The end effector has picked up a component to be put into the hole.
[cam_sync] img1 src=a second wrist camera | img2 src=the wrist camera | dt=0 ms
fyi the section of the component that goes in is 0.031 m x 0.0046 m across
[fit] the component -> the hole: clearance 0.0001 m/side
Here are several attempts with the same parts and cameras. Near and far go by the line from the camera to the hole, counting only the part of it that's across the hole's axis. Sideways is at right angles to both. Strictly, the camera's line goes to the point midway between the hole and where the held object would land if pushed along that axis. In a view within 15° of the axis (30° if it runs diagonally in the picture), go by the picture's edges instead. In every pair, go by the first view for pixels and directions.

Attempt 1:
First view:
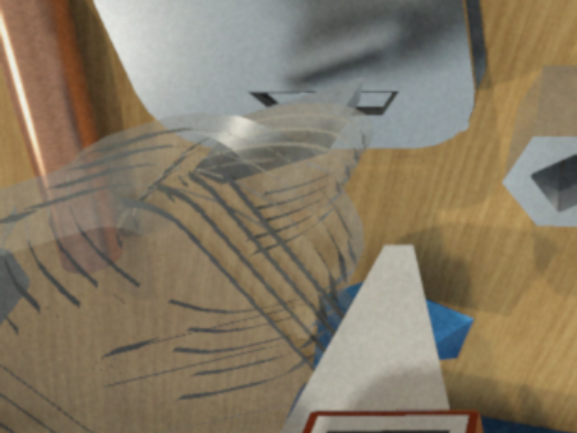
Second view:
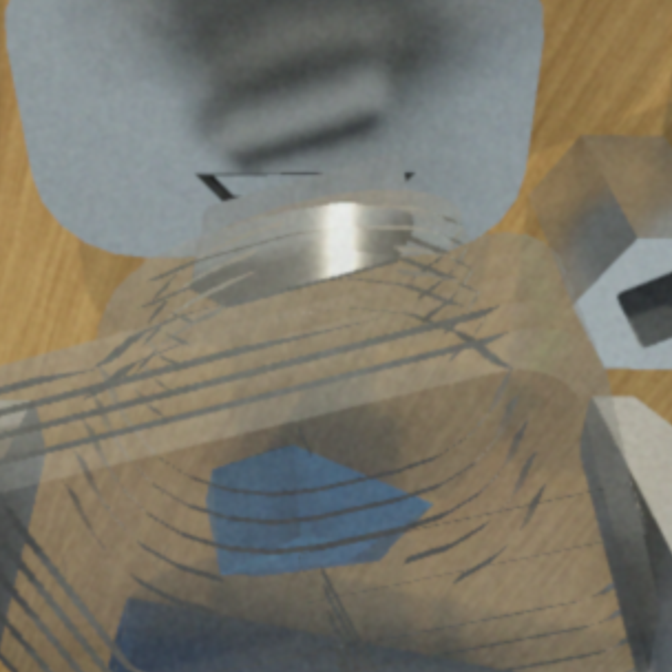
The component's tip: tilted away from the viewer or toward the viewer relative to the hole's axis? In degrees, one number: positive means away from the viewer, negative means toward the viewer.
0
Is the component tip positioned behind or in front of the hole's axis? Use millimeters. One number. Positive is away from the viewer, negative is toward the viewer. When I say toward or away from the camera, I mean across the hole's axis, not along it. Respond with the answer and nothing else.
-4
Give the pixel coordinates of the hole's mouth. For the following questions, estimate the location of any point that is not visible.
(326, 103)

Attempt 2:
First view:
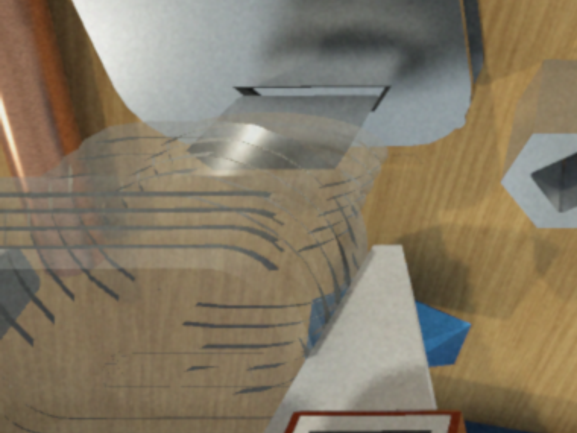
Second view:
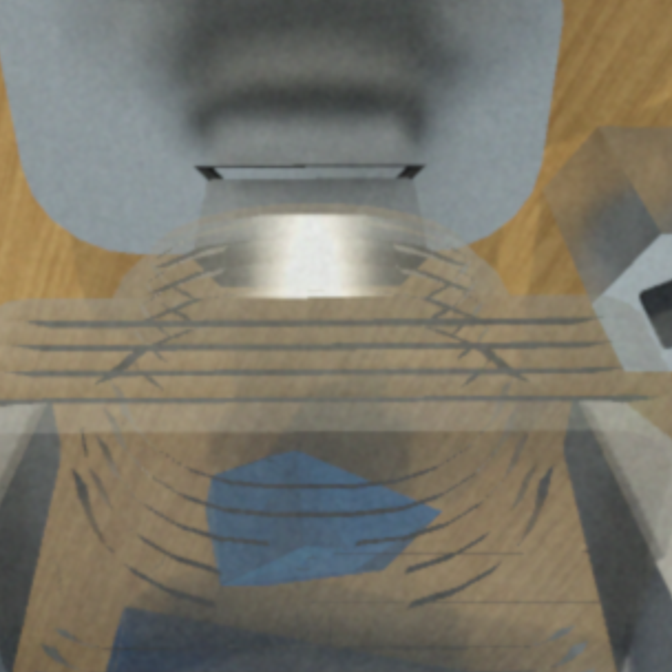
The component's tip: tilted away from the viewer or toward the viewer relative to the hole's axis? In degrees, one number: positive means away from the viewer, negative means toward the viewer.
0
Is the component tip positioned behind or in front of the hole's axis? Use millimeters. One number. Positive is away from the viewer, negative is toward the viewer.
0
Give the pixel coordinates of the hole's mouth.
(315, 99)

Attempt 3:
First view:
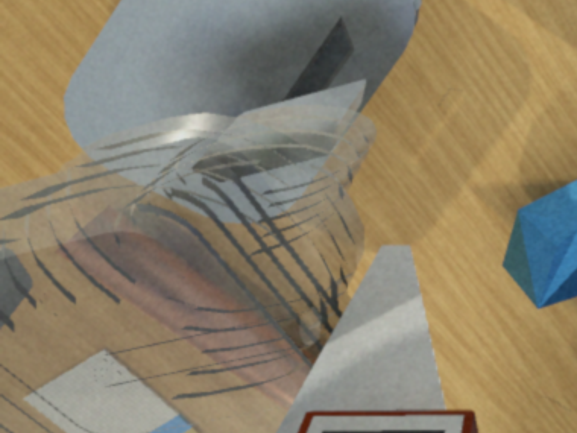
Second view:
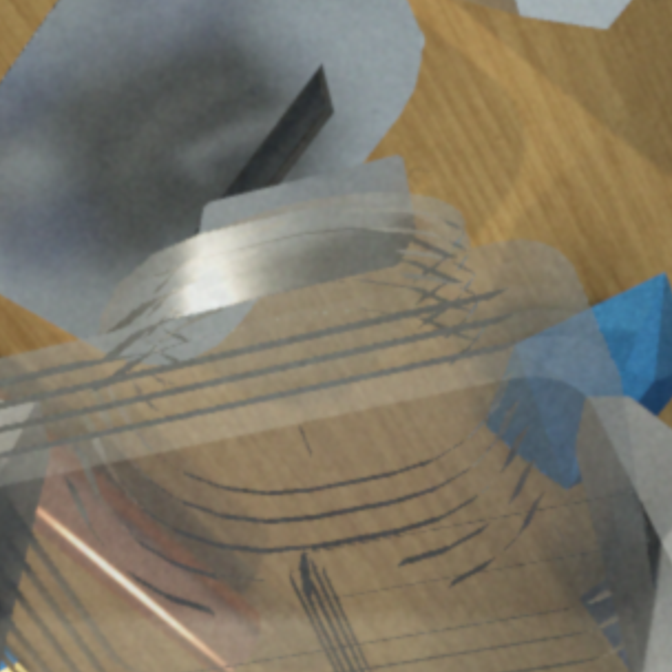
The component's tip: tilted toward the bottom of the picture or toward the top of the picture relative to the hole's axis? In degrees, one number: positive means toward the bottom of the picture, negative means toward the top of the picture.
-14
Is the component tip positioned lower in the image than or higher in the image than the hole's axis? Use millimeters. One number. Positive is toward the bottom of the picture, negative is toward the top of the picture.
+1
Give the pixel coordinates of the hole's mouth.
(313, 82)

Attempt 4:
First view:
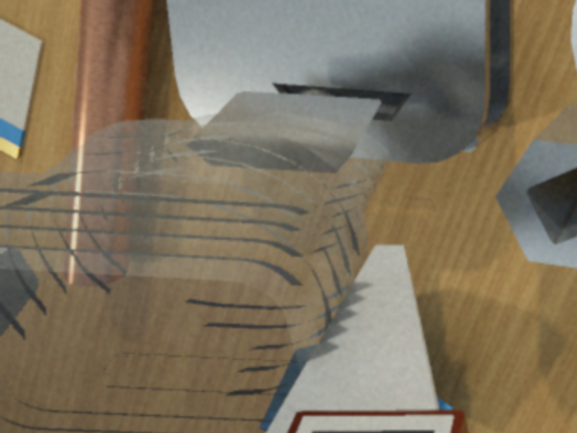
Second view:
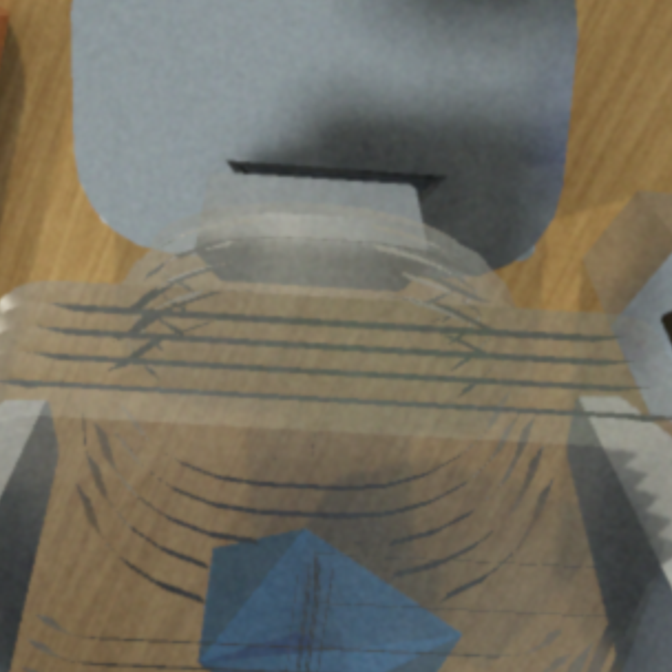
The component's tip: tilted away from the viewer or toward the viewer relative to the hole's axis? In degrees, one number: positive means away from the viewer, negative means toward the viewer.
+3
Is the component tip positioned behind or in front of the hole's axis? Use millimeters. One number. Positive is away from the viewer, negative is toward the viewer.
+2
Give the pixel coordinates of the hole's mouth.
(340, 102)

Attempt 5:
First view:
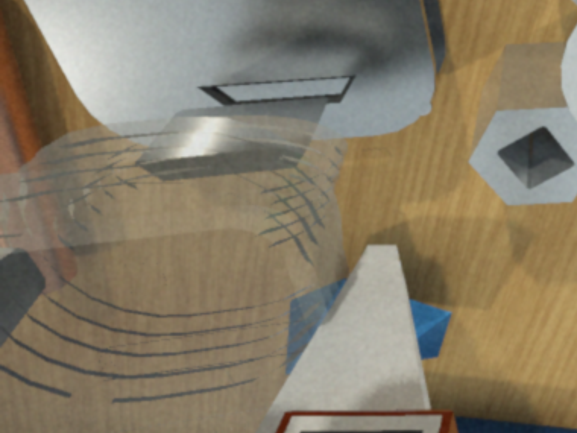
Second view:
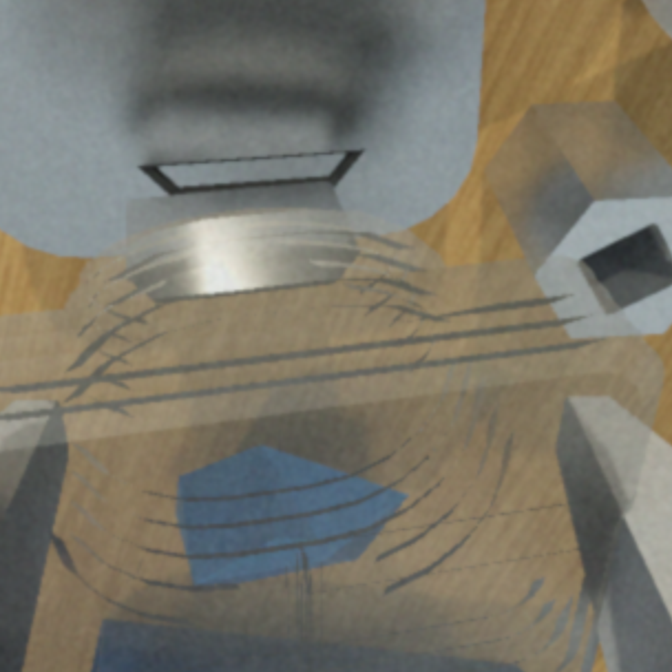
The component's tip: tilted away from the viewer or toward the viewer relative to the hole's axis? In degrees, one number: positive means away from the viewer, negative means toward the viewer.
+5
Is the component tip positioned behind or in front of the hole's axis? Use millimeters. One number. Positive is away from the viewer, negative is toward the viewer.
+4
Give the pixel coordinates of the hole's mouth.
(281, 94)

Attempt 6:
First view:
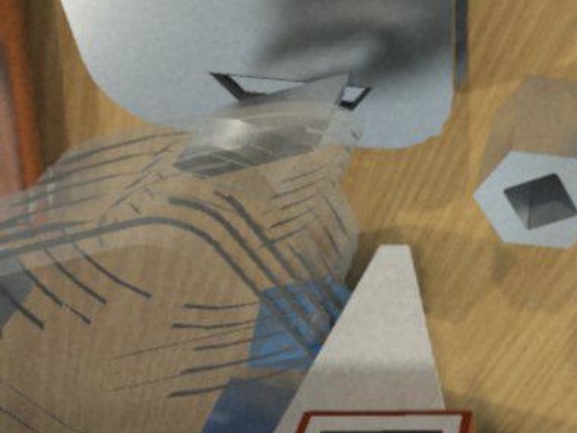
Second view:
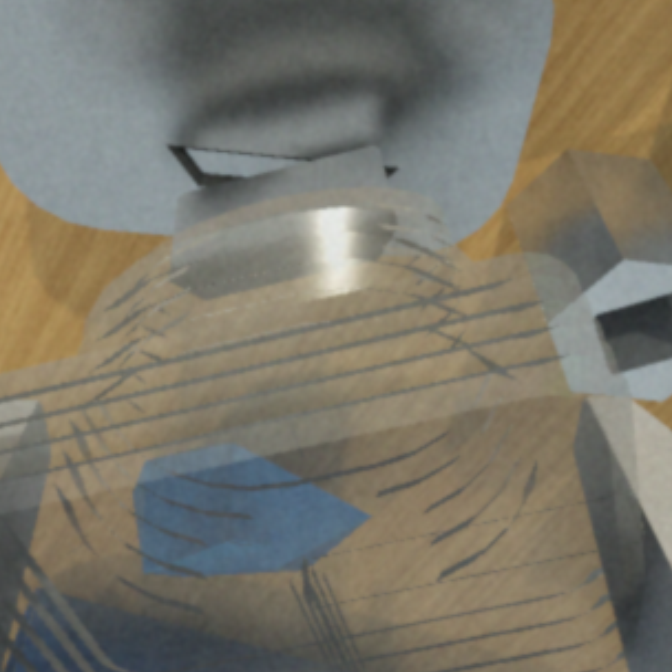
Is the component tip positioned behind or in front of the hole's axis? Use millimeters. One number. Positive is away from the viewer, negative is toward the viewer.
0
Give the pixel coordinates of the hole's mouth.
(293, 93)
